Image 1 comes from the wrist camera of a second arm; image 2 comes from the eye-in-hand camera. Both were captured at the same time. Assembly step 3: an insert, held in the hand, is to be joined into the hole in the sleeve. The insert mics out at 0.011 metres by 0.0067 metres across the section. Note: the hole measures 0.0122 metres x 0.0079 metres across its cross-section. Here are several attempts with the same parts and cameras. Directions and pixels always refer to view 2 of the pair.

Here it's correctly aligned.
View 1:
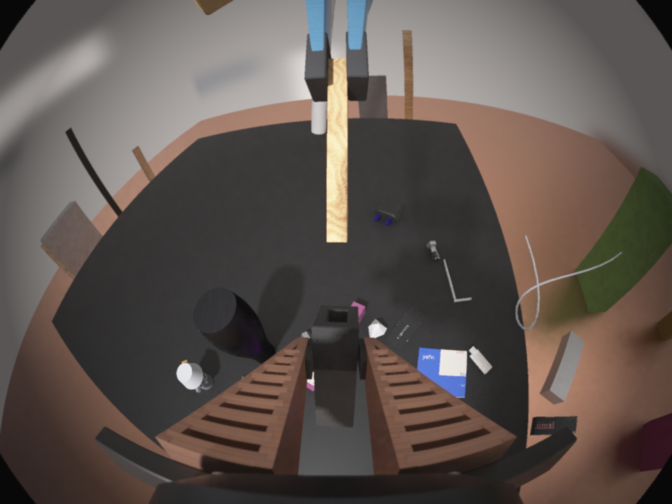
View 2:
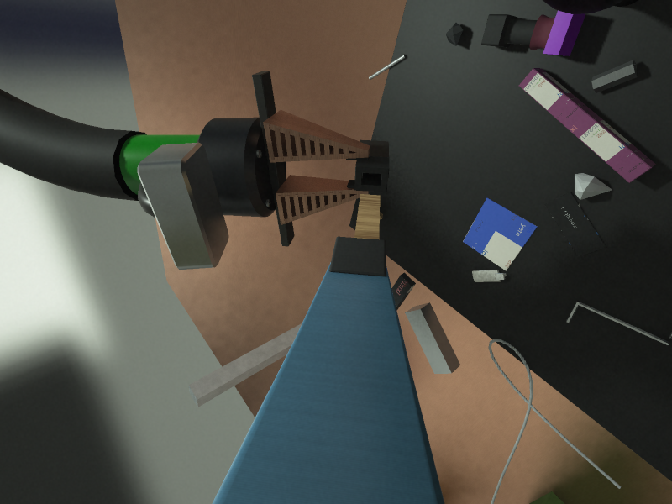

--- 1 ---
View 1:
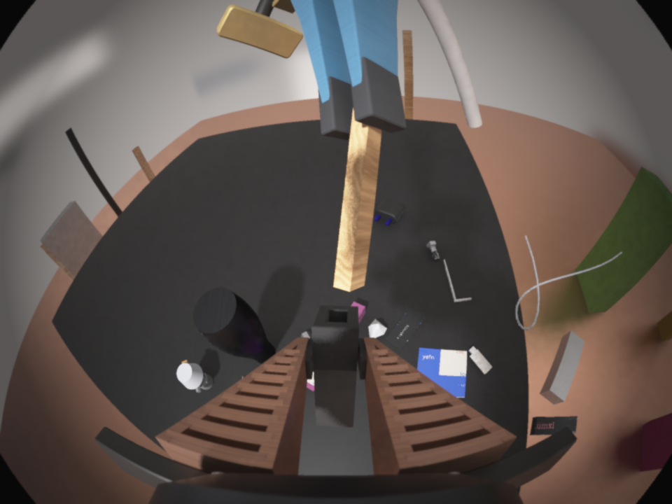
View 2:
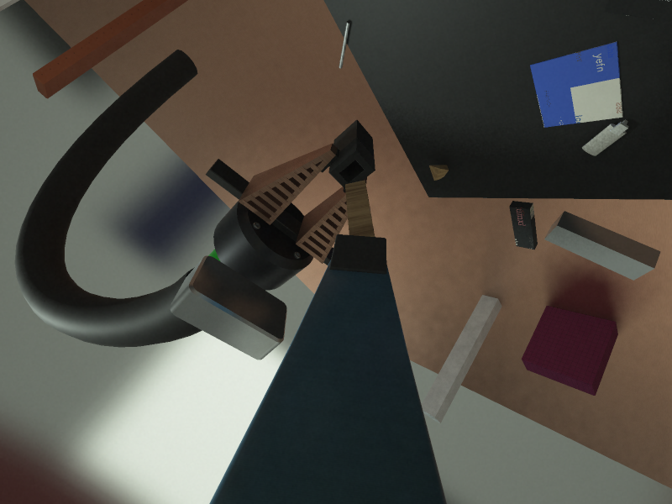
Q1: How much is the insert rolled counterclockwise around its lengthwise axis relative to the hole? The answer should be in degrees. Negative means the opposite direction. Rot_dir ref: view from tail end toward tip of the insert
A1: -29
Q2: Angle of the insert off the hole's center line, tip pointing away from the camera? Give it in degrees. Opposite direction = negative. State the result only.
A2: -4
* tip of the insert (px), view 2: (356, 187)
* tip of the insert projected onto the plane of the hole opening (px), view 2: (356, 177)
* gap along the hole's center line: 12.1 mm

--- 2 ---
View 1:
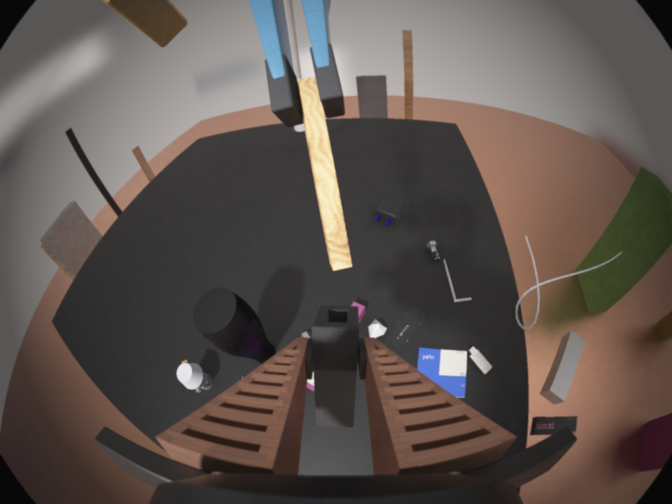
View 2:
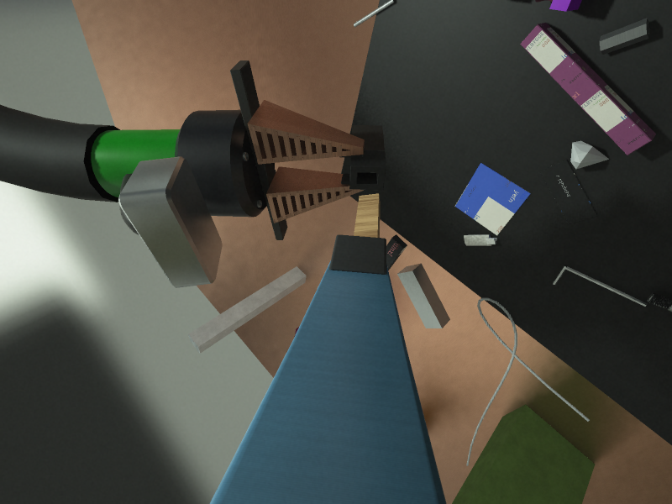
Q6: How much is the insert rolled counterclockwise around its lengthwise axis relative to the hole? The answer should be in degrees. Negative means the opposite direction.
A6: 11
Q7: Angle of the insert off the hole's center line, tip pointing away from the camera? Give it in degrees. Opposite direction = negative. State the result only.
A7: 11
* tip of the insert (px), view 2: (369, 200)
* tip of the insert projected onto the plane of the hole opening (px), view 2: (369, 180)
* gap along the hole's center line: 19.7 mm

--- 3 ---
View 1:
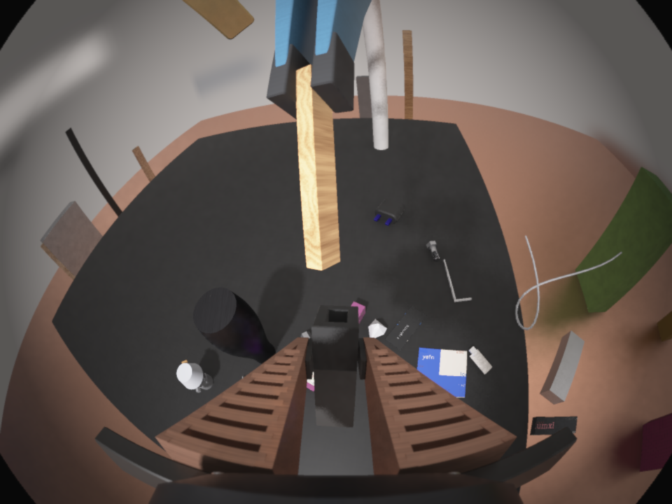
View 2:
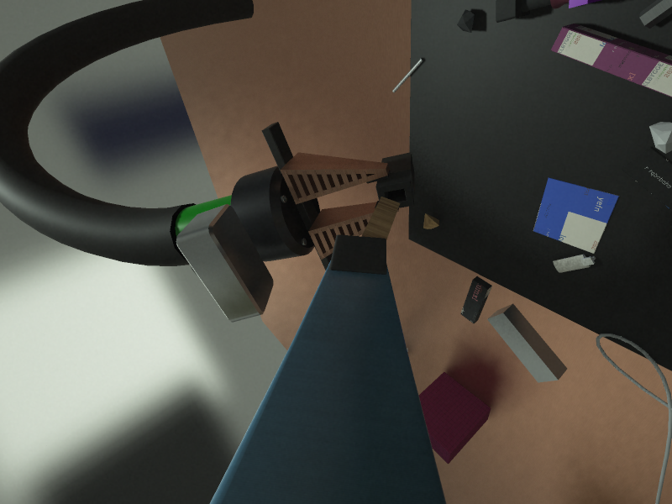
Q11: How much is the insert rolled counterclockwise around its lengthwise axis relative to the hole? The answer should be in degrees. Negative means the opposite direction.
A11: -30
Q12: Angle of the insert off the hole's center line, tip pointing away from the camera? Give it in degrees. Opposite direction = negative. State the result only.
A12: 1
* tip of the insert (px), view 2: (388, 205)
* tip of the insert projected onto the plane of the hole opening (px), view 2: (390, 189)
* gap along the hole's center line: 20.4 mm
